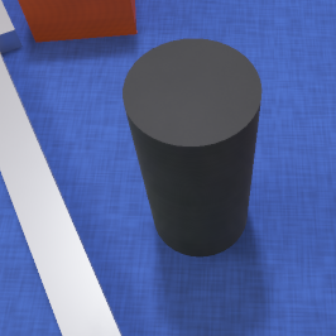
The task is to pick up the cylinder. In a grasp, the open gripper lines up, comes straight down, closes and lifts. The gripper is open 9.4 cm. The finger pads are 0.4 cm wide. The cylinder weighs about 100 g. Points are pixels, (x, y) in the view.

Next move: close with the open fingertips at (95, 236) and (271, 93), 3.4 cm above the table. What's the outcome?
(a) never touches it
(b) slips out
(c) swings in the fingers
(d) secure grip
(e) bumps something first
d
